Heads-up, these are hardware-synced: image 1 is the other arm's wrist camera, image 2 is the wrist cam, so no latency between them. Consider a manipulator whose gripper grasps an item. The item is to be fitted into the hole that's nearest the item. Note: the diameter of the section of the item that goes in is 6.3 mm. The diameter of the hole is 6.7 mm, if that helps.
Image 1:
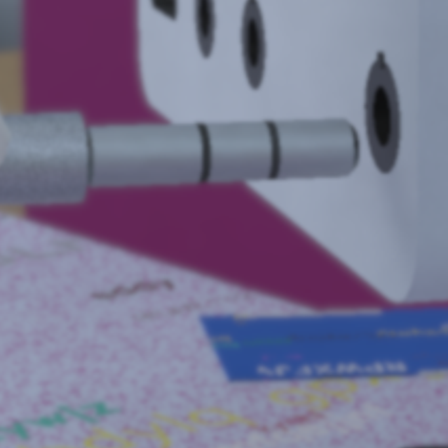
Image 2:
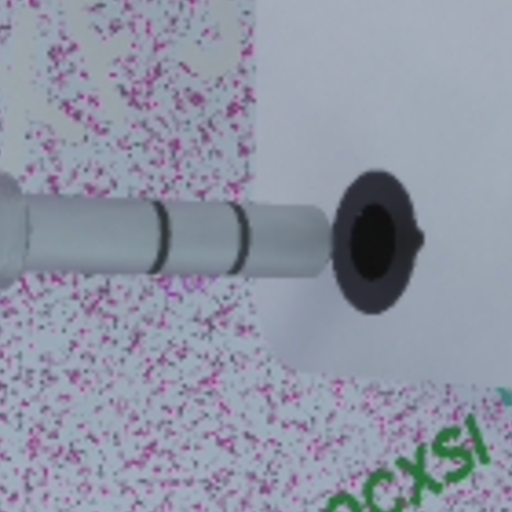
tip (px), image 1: (353,147)
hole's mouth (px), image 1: (382,116)
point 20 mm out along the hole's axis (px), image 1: (201,124)
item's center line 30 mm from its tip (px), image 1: (79,157)
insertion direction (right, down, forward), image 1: [0.98, -0.02, 0.19]
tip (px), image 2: (319,242)
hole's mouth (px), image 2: (372,242)
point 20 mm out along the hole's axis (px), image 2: (166,237)
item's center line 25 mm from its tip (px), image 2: (60,233)
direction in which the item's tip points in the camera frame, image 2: [0.93, 0.00, 0.38]
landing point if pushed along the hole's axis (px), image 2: (350,243)
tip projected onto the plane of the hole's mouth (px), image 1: (382,145)

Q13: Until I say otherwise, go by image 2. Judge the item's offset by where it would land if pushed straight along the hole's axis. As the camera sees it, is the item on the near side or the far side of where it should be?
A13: the far side

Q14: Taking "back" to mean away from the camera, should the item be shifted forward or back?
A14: forward

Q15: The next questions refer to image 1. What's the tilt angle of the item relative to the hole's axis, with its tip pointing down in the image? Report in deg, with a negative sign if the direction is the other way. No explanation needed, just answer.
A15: 1

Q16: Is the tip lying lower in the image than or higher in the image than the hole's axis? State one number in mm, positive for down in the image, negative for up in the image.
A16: 3.2

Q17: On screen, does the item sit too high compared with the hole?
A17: No
